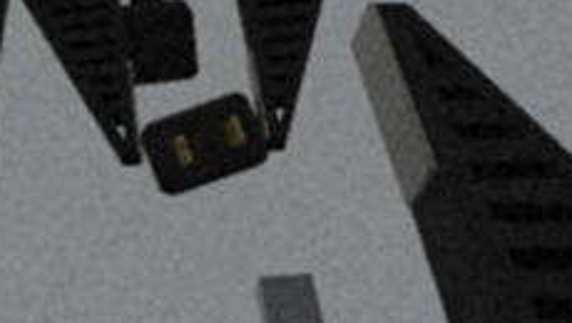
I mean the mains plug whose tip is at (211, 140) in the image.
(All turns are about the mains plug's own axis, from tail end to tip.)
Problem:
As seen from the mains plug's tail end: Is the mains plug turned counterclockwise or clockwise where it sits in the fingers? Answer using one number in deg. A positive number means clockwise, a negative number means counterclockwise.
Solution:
14
